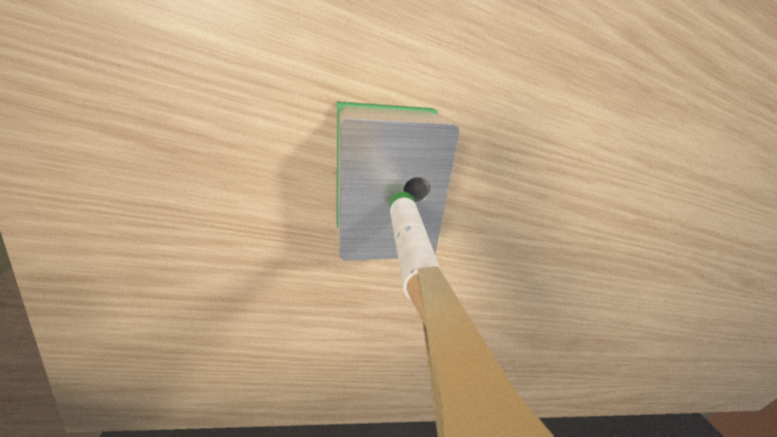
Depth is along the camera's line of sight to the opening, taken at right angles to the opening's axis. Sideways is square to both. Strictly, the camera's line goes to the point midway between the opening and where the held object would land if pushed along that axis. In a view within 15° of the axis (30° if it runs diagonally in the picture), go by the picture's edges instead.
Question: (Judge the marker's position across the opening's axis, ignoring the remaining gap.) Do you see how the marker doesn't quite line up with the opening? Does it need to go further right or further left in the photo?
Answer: It needs to go further right.

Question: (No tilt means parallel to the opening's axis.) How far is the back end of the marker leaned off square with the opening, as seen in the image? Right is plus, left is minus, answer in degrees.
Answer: -3.9°

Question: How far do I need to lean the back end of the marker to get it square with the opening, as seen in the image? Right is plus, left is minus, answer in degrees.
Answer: 3.9°

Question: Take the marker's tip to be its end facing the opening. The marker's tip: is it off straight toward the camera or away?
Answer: Away, by 5.8°.

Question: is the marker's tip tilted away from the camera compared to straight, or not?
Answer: yes

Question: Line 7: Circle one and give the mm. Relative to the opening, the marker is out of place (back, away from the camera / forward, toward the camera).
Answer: Back, away from the camera, 1 mm
